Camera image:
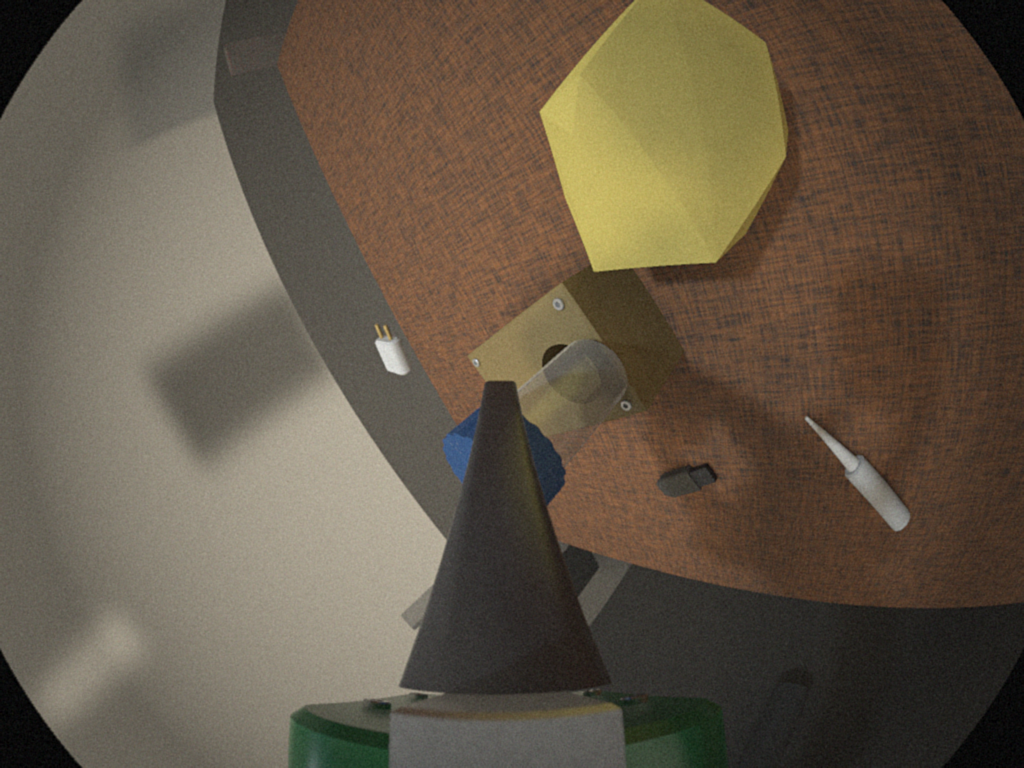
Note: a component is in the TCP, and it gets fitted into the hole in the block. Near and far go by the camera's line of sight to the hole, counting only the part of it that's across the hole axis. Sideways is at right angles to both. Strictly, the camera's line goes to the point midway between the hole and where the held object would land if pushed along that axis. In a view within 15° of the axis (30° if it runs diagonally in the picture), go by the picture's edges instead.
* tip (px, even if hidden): (595,371)
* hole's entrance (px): (570,375)
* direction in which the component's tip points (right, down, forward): [0.63, -0.53, 0.56]
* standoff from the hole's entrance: 0.0013 m
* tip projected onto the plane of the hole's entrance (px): (596,369)
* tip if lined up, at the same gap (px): (568,376)
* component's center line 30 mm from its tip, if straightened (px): (547,420)
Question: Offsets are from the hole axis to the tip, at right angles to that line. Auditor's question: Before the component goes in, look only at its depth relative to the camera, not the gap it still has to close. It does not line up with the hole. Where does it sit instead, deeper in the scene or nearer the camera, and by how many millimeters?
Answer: Nearer the camera, 12.5 mm
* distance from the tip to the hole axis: 0.0137 m
